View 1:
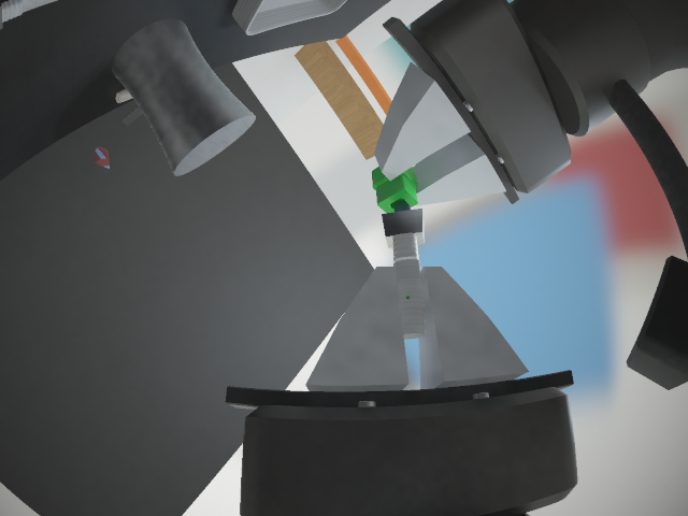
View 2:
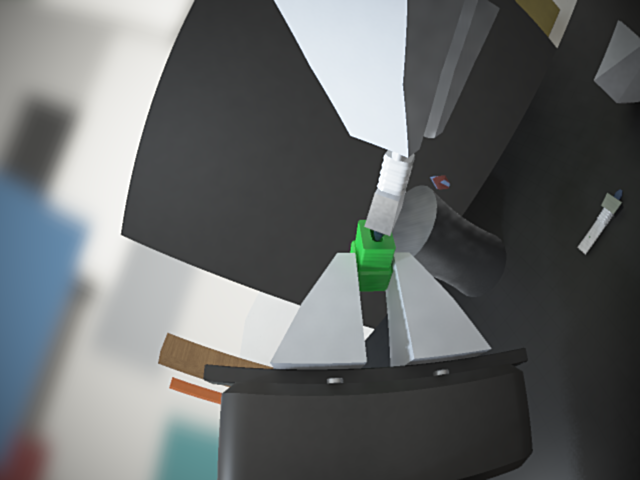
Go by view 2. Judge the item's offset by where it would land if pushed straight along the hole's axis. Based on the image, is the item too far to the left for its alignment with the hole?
No
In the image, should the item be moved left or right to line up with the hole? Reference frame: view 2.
Left
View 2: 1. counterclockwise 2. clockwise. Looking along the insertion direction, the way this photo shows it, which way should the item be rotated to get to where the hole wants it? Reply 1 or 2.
1
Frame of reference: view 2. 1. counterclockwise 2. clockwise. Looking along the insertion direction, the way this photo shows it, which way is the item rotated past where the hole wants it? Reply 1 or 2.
2
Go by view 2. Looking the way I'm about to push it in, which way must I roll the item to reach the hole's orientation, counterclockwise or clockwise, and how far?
Counterclockwise, 26°.
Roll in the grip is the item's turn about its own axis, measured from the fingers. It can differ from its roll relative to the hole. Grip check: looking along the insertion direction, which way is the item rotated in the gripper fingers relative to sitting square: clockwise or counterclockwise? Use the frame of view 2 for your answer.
Counterclockwise
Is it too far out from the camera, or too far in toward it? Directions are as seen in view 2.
Too far in toward the camera, 2 mm.
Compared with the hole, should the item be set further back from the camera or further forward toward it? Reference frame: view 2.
Further back
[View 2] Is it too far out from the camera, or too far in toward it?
Too far in toward the camera, 2 mm.
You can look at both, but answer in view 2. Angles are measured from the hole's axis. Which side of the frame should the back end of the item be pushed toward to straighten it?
Left
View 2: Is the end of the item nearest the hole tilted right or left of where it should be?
left
